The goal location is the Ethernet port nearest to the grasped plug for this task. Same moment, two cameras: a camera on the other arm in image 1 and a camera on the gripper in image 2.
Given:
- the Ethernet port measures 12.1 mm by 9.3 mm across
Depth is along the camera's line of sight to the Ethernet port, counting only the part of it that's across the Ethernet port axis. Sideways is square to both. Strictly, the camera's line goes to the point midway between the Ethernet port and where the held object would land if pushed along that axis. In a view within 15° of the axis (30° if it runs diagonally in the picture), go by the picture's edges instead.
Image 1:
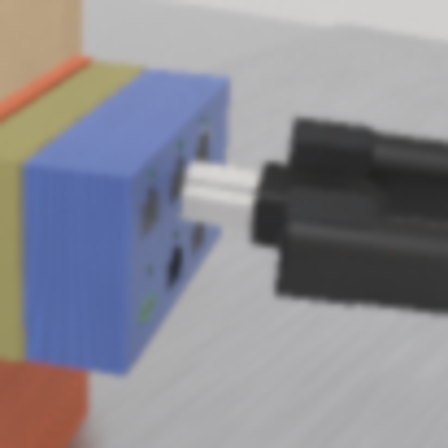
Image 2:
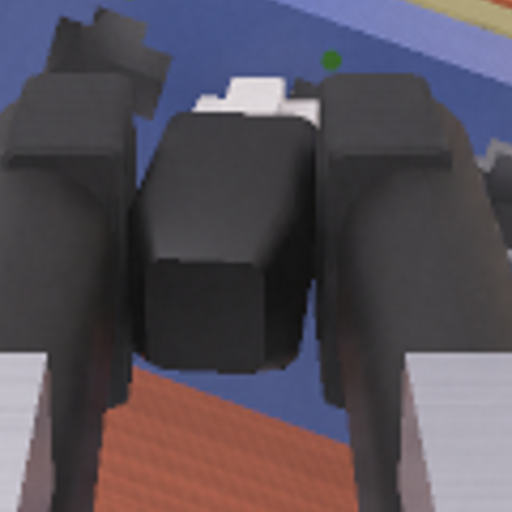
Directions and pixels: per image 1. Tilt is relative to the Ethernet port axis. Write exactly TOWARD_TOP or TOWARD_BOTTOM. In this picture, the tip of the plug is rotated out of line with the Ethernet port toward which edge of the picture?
TOWARD_TOP
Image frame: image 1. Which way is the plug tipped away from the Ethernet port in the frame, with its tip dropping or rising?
rising
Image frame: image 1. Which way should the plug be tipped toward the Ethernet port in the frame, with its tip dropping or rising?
dropping
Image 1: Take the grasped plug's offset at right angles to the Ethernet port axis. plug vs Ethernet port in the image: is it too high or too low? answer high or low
low
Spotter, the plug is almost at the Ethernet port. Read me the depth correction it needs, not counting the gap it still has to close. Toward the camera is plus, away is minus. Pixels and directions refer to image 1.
-4.2 mm
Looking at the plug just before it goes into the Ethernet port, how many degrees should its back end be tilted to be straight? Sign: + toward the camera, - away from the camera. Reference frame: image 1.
+4°
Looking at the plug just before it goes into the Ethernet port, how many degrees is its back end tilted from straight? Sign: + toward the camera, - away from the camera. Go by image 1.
-4°
